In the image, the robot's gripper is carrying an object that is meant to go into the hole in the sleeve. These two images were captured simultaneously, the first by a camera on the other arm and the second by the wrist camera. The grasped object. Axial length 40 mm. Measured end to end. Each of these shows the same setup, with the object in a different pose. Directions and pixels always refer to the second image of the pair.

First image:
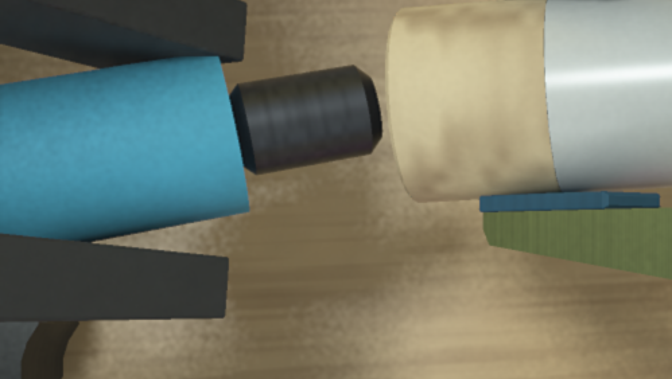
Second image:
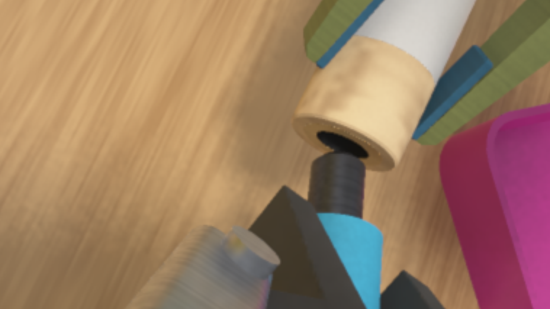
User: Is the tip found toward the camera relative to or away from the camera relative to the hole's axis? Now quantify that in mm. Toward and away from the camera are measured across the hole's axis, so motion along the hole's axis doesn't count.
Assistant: Toward, 1.2 mm
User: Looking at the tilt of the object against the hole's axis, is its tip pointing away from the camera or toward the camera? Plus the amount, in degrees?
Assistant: Away, 17°
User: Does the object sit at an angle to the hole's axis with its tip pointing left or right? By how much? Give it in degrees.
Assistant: Left, 17°

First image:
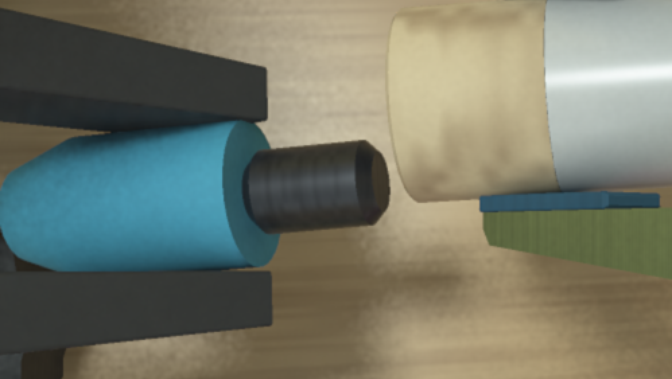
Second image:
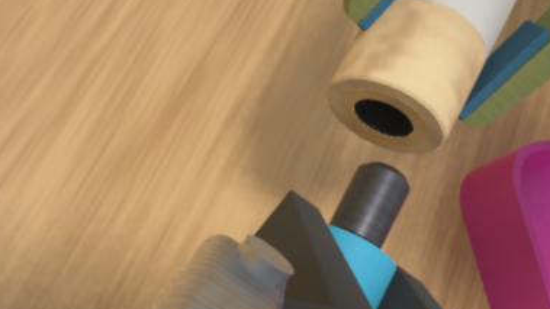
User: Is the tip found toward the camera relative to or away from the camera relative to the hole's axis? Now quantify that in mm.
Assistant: Away, 7.1 mm
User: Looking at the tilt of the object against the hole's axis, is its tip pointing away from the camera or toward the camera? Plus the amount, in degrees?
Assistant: Toward, 2°

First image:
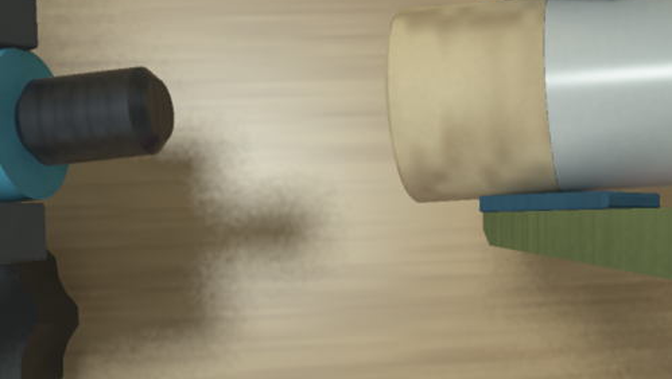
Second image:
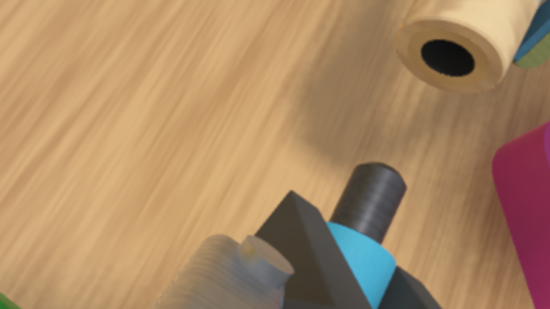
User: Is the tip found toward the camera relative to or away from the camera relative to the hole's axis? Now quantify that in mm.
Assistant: Toward, 1.7 mm
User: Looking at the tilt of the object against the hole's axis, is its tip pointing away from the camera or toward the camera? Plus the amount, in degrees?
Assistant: Toward, 1°
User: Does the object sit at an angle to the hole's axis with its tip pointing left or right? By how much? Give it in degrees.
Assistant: Left, 2°

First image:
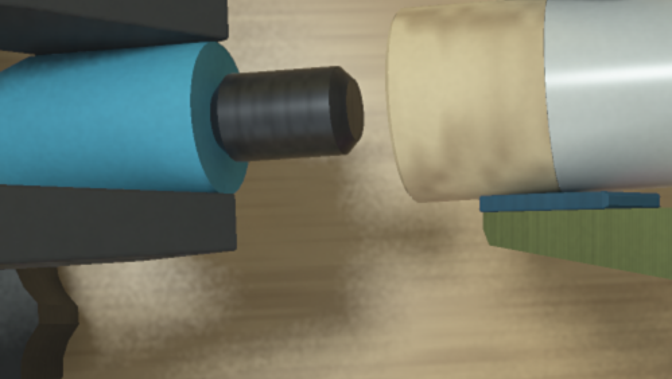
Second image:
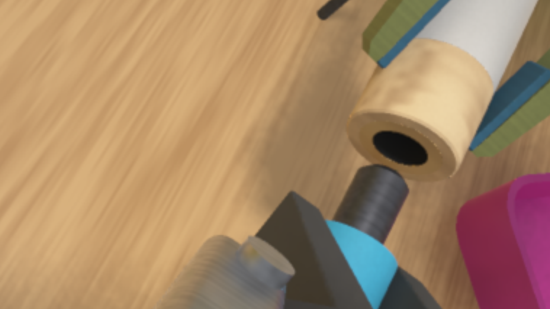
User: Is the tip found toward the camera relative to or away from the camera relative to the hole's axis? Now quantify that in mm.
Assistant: 0.0 mm
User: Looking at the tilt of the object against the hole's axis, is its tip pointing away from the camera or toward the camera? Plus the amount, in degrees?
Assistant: 0°
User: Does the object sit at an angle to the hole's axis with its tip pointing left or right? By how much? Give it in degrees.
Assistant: 0°
